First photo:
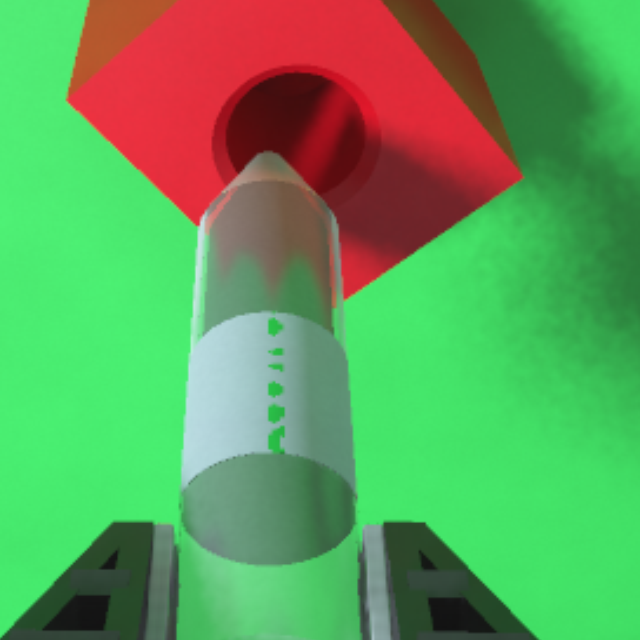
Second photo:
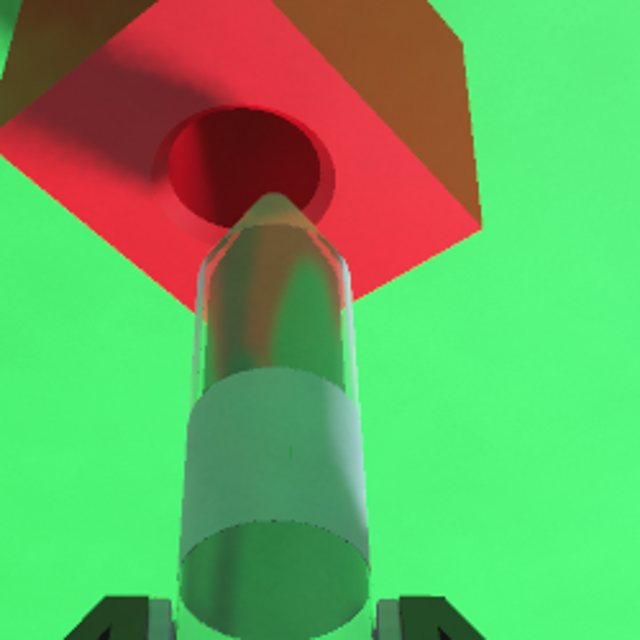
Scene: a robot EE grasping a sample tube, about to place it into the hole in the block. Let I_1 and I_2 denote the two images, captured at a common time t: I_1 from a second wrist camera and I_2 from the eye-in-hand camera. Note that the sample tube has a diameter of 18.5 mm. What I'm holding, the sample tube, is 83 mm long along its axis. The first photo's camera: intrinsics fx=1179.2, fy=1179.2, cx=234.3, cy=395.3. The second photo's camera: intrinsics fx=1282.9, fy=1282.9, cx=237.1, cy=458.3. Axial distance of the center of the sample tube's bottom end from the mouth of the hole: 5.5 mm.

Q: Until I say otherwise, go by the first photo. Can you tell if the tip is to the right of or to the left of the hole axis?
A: Left
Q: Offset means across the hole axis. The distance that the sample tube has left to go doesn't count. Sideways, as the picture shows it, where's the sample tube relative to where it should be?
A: Too far left
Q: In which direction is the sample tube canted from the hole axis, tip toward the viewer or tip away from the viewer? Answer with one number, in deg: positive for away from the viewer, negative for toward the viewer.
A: -6
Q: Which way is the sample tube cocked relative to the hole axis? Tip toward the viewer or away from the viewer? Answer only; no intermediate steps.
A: Toward
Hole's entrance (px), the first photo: (296, 144)
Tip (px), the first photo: (268, 165)
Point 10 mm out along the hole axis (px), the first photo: (299, 179)
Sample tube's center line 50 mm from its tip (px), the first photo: (268, 423)
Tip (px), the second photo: (273, 208)
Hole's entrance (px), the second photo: (243, 181)
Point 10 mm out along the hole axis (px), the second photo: (239, 232)
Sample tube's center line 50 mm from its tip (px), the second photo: (274, 489)
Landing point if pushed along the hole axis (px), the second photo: (275, 180)
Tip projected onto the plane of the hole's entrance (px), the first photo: (267, 146)
